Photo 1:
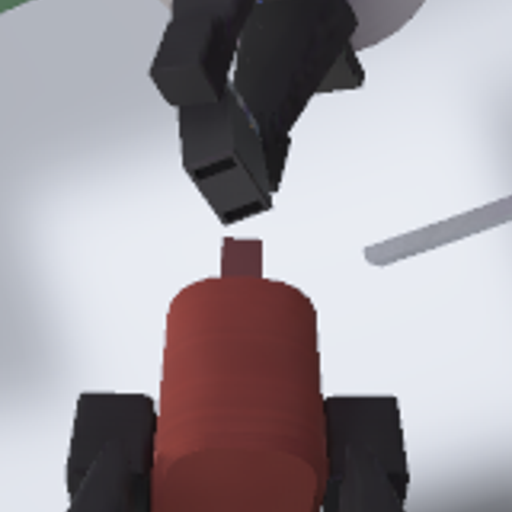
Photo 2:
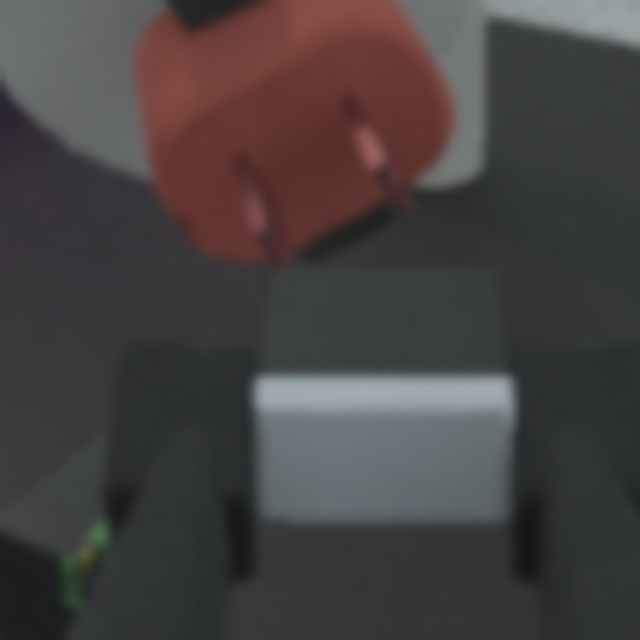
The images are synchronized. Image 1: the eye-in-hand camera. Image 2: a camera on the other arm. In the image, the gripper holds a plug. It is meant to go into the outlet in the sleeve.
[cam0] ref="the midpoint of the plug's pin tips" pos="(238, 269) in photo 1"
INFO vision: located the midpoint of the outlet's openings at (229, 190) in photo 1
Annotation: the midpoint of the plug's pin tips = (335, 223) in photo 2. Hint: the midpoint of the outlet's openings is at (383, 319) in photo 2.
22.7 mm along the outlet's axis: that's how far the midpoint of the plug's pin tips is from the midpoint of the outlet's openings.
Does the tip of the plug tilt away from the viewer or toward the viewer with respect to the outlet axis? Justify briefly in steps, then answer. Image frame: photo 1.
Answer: If it were straight, the plug would be seen about 51° from end-on
It's seen about 41° from end-on
Its back end leans 51 - 41 = 10° toward the viewer, so its tip points away from the viewer
Answer: Away
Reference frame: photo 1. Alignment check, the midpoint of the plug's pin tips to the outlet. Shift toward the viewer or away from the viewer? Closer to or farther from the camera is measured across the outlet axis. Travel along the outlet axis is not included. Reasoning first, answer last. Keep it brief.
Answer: Photo 1: tip at (238, 269), outlet at (229, 190)
Photo 2: tip at (335, 223), outlet at (383, 319)
Let g be the gap along the axis, d the offset away from photo 1's camera, and s the offset to the right in photo 1
s ≈ -0.3 mm
In photo 1 it looks 13.1 mm out along the axis: 0.72 g + 0.69 d = 13.1
In photo 2 it looks -4.6 mm across the axis (right is positive): 0.95 d + 0.32 s = -4.6
Solving: g = 22.7 mm, d = -4.7 mm
Answer: Away
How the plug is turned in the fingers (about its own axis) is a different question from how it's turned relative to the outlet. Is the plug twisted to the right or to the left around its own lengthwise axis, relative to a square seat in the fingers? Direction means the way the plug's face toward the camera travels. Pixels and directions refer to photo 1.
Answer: Right
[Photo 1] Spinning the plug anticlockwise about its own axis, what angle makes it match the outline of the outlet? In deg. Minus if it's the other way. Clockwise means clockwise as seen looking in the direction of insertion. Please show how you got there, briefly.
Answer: Across its tip, its midline runs from (219, 268) to (258, 271)
Matched to the outlet, that would run from (221, 275) to (256, 264)
So it's rolled about 28° clockwise
Answer: 28
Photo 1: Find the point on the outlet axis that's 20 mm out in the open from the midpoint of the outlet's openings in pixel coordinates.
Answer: (241, 274)
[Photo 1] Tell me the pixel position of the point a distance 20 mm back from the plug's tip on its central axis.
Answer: (237, 358)
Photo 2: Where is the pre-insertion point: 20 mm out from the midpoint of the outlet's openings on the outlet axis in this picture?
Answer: (383, 223)
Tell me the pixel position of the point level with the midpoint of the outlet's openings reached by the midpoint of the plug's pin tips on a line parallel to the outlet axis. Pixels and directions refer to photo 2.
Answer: (328, 331)
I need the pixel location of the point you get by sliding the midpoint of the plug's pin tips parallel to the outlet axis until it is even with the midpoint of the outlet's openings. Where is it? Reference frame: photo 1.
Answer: (225, 172)
